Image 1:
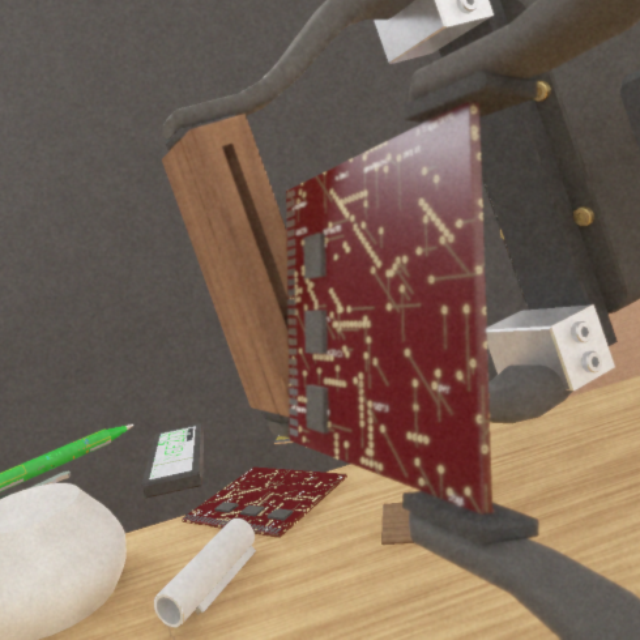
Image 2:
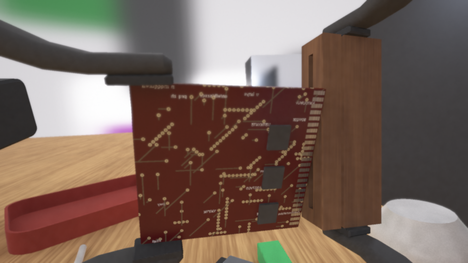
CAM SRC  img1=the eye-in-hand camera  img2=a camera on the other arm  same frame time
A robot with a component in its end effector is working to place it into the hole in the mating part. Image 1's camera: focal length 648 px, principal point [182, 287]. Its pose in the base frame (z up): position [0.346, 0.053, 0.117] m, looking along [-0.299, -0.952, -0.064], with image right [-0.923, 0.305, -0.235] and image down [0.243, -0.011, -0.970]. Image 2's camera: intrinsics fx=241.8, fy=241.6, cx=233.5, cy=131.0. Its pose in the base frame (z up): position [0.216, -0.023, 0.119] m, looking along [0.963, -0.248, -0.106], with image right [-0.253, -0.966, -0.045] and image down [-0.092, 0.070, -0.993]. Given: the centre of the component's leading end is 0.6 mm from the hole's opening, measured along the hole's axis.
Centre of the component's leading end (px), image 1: [291, 314]
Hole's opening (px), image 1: [269, 264]
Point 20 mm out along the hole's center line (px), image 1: [317, 251]
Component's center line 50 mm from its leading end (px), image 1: [454, 305]
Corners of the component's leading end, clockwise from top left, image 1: [285, 193], [292, 194], [296, 437], [289, 437]
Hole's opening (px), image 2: [310, 131]
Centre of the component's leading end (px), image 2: [309, 164]
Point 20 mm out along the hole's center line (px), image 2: [255, 131]
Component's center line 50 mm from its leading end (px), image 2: [154, 171]
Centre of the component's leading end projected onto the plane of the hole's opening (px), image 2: [311, 164]
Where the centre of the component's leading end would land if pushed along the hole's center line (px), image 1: [289, 314]
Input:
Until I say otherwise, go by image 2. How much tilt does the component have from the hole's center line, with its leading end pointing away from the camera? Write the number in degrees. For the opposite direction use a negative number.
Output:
-1
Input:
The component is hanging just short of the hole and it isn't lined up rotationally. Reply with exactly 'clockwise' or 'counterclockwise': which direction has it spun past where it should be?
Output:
clockwise
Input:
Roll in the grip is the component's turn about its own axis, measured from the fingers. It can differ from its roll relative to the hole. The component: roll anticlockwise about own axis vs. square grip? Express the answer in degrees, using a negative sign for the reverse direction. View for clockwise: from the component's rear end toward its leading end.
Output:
0
